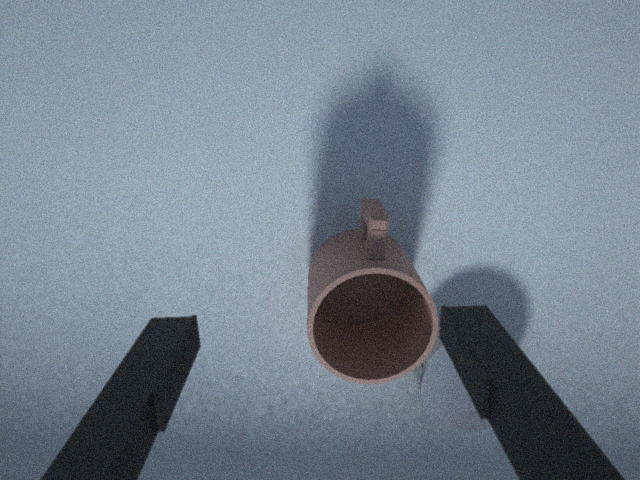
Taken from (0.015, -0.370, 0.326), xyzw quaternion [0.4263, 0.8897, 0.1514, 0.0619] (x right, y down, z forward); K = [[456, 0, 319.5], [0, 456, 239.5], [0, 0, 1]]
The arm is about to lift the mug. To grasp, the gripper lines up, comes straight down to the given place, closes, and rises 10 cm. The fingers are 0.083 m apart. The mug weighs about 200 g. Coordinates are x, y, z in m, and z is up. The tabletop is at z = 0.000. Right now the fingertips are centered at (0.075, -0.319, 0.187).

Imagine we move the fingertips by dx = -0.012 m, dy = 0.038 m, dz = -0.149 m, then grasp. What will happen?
It's held firmly, and lifts cleanly.

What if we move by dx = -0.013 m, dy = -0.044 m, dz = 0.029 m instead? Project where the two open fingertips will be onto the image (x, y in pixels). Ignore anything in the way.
(58, 259) and (381, 248)

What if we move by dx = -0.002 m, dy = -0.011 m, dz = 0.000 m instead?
(173, 307) and (419, 298)

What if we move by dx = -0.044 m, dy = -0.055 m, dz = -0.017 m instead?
(148, 122) and (398, 113)

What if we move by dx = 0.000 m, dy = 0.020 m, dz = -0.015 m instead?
(252, 339) and (467, 331)

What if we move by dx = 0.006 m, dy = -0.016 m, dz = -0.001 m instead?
(150, 315) and (392, 306)

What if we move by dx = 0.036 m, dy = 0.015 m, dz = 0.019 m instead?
(162, 460) and (412, 450)

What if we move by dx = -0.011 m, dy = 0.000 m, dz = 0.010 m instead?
(211, 322) and (472, 312)

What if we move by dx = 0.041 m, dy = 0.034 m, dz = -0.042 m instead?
(230, 386) and (407, 379)
